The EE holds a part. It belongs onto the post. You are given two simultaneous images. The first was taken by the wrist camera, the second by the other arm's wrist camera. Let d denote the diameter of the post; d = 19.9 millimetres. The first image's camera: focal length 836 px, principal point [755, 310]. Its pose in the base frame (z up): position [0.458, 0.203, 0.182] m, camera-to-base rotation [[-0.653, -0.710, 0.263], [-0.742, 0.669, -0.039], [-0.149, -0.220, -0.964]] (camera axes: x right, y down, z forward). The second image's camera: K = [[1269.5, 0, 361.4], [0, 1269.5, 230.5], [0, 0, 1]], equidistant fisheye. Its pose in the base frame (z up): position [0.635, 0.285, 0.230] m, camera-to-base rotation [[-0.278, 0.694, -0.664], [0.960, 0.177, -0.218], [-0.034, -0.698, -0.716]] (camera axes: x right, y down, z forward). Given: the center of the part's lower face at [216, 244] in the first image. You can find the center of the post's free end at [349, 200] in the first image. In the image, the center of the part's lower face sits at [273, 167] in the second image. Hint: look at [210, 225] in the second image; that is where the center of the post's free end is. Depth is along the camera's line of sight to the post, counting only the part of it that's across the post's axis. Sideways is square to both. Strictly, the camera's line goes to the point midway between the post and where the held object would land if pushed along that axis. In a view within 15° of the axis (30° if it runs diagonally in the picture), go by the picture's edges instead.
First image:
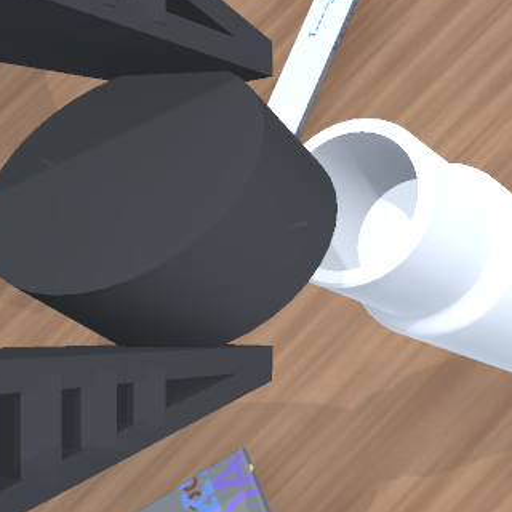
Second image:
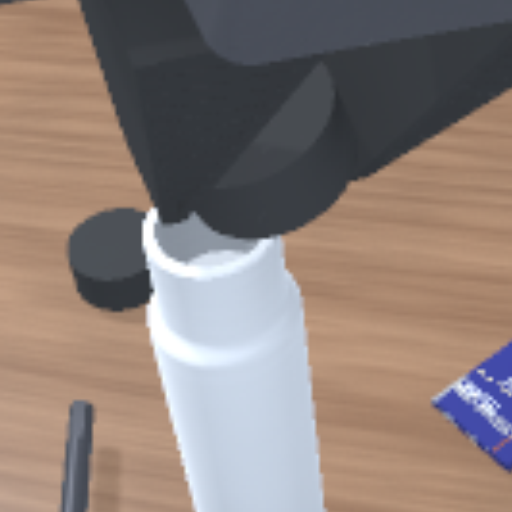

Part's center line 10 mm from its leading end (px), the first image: [137, 180]
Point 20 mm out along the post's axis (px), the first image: [208, 120]
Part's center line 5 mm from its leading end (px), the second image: [260, 144]
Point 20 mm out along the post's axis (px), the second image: [192, 119]
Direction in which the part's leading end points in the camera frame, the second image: [0.27, 0.58, 0.77]
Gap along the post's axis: 11.1 mm
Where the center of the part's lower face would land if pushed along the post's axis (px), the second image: [279, 224]
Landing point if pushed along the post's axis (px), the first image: [294, 274]

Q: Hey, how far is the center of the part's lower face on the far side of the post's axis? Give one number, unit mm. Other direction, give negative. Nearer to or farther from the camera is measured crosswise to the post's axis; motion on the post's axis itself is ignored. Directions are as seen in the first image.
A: 1.5

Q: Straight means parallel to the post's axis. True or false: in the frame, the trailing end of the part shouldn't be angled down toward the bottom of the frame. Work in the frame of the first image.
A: False

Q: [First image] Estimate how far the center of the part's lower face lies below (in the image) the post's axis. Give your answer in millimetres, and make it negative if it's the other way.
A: 9.9

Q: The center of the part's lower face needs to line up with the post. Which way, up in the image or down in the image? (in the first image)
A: Up

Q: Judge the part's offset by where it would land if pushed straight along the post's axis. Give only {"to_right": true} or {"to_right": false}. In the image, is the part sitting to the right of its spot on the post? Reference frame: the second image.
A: {"to_right": true}

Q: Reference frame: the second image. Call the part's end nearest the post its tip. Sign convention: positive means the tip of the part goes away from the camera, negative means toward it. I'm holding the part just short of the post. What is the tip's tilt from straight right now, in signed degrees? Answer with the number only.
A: 5

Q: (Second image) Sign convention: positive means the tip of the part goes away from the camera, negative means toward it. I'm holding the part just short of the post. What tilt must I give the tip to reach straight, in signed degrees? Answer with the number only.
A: -5
